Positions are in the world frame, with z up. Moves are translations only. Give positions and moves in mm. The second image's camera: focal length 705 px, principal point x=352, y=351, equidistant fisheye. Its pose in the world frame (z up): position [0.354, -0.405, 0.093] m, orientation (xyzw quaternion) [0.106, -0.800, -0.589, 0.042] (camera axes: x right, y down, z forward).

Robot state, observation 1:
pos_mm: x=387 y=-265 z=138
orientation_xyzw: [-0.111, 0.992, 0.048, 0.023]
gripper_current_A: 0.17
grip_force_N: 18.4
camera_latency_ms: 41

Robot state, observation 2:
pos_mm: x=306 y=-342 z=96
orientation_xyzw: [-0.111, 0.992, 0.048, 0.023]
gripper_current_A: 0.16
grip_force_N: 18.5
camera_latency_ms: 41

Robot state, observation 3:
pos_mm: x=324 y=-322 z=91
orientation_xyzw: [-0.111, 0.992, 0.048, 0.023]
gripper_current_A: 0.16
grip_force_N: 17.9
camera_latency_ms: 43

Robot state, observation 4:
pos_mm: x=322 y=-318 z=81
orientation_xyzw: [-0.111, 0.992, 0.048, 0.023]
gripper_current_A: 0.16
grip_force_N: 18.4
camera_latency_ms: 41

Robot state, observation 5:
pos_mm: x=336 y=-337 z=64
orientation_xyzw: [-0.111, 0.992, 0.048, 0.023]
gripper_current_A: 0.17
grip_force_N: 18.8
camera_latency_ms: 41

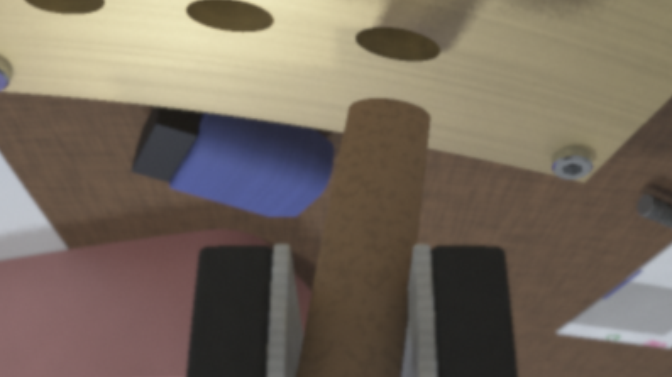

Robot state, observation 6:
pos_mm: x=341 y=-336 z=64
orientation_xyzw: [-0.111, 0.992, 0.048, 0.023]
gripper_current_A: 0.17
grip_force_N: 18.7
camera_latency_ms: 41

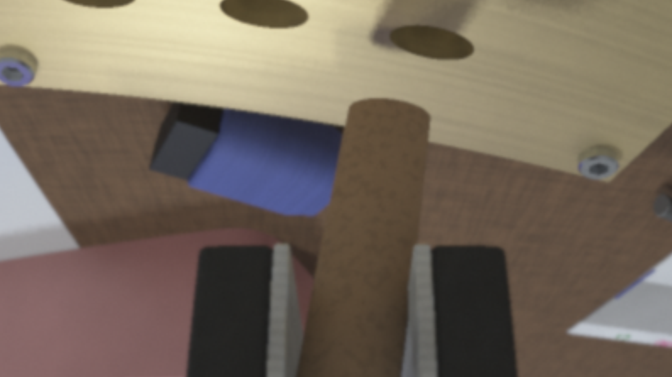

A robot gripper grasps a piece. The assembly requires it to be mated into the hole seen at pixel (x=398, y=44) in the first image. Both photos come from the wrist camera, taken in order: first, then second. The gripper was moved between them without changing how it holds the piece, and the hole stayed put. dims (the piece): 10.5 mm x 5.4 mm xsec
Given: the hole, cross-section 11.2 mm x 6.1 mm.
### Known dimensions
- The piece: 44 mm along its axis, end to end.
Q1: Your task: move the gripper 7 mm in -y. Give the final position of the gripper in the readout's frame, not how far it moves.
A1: x=341 y=-343 z=64
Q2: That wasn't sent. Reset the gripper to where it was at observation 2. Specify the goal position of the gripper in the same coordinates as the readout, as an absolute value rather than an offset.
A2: x=306 y=-342 z=96
